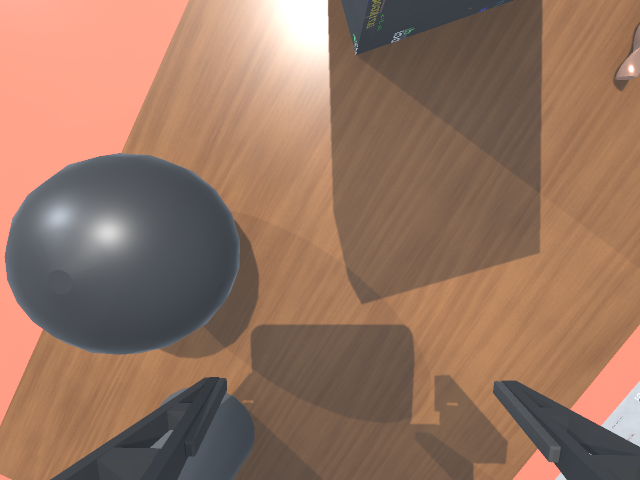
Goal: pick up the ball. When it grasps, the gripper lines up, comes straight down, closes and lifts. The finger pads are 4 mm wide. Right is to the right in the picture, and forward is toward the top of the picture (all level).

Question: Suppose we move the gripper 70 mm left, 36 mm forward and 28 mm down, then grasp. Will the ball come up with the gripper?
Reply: Yes.

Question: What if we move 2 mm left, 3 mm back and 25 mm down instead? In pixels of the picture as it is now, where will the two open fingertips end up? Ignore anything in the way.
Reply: (242, 350) and (450, 352)

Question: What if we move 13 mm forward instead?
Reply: (225, 343) and (497, 345)
